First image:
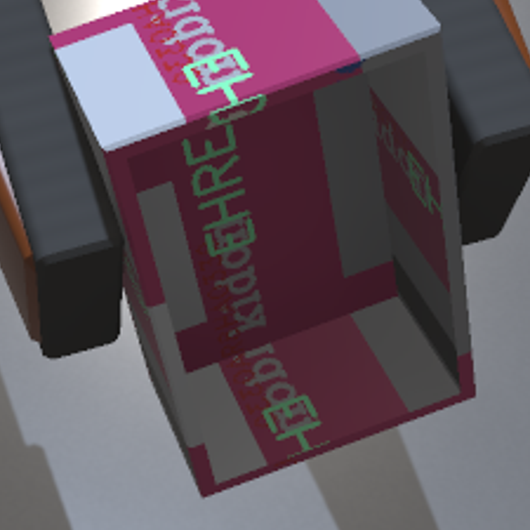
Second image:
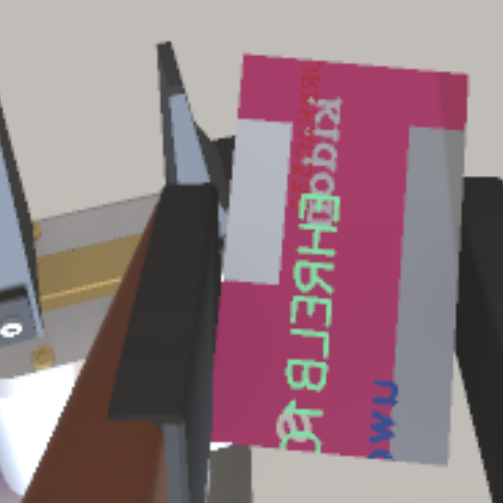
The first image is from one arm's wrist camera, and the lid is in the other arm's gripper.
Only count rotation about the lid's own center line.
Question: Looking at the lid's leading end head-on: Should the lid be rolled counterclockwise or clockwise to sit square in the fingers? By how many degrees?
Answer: Clockwise, 6°
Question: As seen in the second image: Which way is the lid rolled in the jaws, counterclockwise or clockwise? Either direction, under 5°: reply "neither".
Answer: Clockwise
